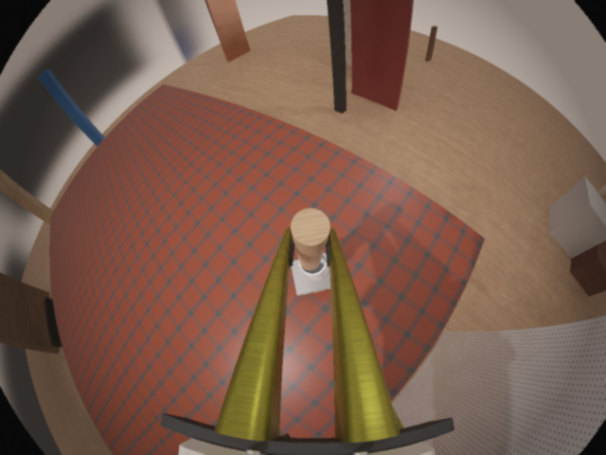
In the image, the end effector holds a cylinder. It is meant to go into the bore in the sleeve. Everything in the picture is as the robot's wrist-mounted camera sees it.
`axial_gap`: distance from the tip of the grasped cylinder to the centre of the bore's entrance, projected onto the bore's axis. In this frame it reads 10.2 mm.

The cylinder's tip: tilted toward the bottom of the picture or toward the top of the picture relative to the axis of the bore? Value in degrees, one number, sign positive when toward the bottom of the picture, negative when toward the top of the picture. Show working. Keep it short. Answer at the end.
Tip at (309, 259)
50 mm back along its center line: (310, 246)
If it were straight, that would be at (302, 247)
The difference has a component of 0.3 px toward the top of the picture
At about 1.42 px/mm, that's 0.3 / 1.42 = 0.2 mm
Its rear end leans asin(0.2 / 50) = 0° that way
Answer: 0
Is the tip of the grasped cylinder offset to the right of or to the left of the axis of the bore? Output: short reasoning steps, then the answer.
Tip at (309, 259), bore at (312, 261)
Gap along the axis ≈ 10.2 mm
Pushed straight in, it lands at (310, 261)
Its miss has a component of 1.6 px to the left
Scale that way ≈ 1.04 px/mm
Offset = 1.6 / 1.04 = 1.5 mm
Answer: left
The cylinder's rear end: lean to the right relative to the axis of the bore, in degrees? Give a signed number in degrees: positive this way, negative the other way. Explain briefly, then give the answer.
Tip at (309, 259)
50 mm back along its center line: (310, 246)
If it were straight, that would be at (302, 247)
The difference has a component of 7.1 px to the right
At about 1.45 px/mm, that's 7.1 / 1.45 = 4.9 mm
Its rear end leans asin(4.9 / 50) = 6° that way, so its tip points to the left
Answer: 6
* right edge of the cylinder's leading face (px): (320, 259)
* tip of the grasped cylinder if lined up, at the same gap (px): (311, 259)
